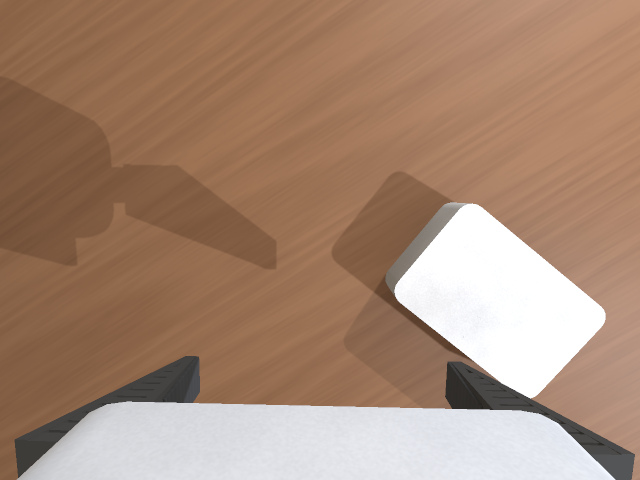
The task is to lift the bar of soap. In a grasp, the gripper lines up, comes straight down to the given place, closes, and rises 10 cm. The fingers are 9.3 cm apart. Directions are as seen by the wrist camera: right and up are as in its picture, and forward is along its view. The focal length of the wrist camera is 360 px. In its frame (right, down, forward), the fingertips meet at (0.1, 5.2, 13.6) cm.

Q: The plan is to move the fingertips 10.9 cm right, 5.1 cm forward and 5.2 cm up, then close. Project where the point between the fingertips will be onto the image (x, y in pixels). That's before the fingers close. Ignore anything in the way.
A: (531, 239)

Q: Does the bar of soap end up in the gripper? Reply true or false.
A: false

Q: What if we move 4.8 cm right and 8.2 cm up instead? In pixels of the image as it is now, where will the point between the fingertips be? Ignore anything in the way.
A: (450, 159)

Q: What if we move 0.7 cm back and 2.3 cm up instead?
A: (322, 319)
